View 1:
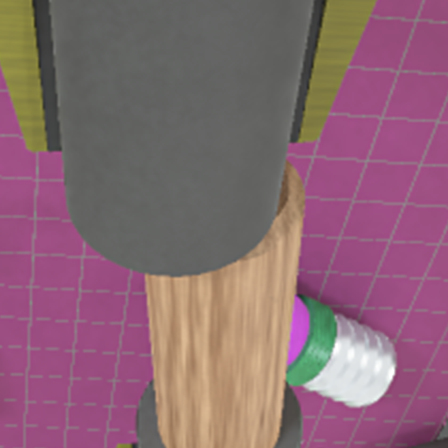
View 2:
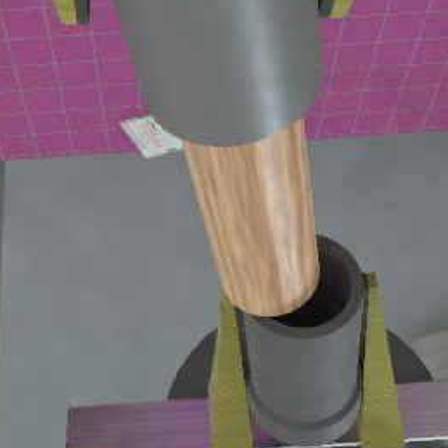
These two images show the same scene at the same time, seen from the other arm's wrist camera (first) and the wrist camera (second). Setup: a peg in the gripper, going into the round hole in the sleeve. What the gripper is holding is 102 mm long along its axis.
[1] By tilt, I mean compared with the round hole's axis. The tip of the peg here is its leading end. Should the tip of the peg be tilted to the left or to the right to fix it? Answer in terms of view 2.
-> The tip should be tilted to the left.
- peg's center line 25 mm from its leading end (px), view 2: [257, 208]
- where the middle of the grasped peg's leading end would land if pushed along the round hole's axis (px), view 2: [270, 280]
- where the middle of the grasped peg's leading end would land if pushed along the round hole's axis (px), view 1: [222, 179]
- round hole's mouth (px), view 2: [301, 283]
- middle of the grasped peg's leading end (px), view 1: [221, 185]
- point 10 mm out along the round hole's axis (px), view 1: [169, 241]
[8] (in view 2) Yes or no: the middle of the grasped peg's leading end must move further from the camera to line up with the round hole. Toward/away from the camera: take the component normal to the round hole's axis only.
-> no
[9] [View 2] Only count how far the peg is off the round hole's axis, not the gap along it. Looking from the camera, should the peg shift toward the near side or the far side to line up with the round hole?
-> Near side
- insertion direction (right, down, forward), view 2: [0.13, 0.64, 0.76]
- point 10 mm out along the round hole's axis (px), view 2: [300, 257]
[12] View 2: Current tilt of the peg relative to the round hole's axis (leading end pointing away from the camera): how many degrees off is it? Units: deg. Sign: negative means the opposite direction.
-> 1
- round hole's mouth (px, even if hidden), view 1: [171, 190]
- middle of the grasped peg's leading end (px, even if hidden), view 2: [270, 277]
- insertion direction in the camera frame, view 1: [-0.02, -0.57, -0.82]
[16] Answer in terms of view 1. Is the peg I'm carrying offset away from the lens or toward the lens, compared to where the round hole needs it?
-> It's offset away from the lens.
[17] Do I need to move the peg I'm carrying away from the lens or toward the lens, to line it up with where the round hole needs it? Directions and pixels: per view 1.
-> I need to move it toward the lens.
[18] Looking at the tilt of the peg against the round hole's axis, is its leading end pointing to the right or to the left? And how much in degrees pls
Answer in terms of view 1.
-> 4 deg left
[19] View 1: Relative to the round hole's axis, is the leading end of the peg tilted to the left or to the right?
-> left
